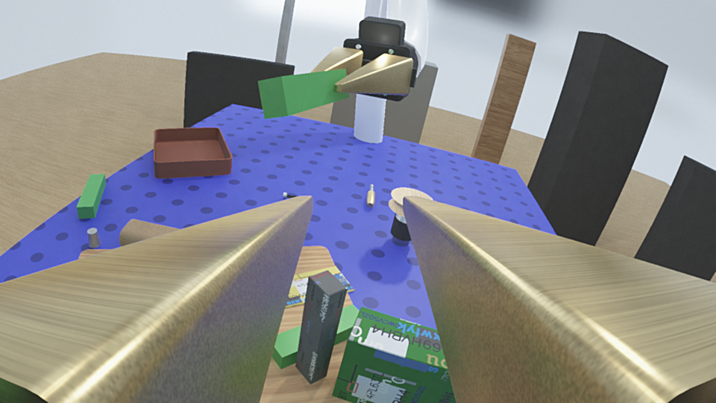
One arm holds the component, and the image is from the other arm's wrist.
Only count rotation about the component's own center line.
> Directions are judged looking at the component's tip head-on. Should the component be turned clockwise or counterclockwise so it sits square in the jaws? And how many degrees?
clockwise, 16°
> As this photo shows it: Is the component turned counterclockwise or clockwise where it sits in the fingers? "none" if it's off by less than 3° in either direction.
counterclockwise
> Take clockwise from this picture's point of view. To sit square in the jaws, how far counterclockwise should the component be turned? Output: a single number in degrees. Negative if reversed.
-16
